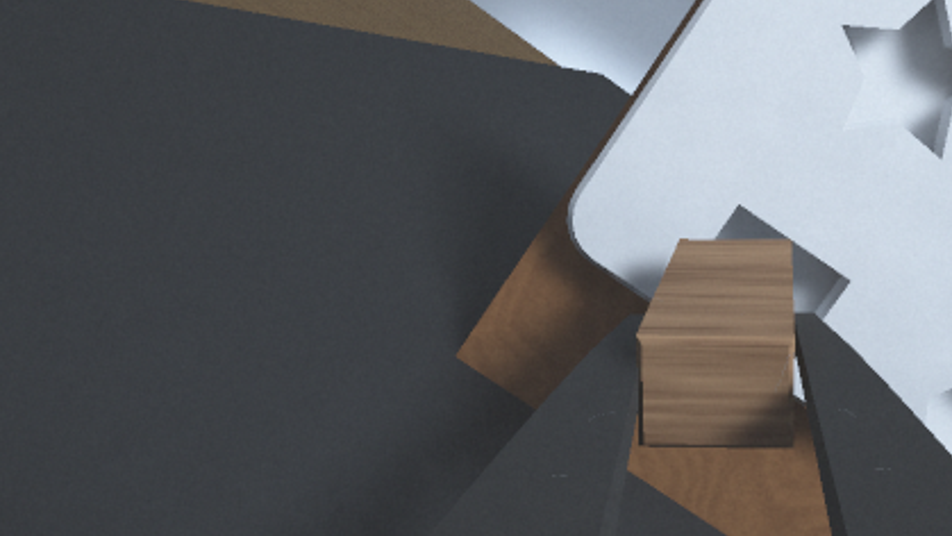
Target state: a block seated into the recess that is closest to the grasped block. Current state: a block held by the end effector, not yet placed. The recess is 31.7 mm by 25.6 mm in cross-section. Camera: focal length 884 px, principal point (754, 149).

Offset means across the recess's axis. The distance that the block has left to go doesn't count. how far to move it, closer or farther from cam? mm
farther, 4.5 mm

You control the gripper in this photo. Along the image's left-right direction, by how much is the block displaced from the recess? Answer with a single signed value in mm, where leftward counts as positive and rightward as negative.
+6.4 mm

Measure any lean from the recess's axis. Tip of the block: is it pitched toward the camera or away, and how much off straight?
Toward, 2.2°

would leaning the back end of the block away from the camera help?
no

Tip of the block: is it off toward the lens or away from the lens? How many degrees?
Toward the lens, 2.2°

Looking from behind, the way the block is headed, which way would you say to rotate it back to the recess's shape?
Clockwise.
